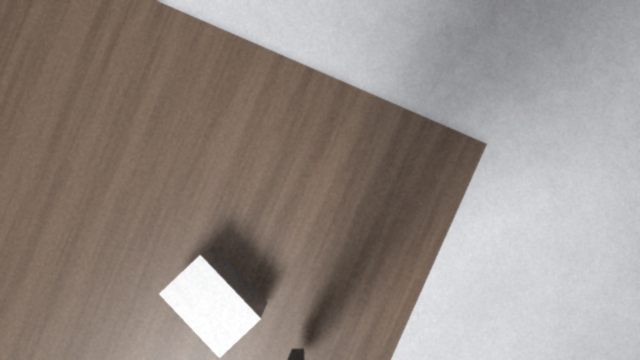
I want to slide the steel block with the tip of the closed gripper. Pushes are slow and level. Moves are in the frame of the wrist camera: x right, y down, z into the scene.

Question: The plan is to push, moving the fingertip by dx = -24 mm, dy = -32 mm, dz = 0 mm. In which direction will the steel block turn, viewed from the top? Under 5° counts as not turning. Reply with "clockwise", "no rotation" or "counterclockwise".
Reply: counterclockwise

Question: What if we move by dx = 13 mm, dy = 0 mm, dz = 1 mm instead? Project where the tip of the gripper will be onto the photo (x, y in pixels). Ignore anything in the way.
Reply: (330, 357)
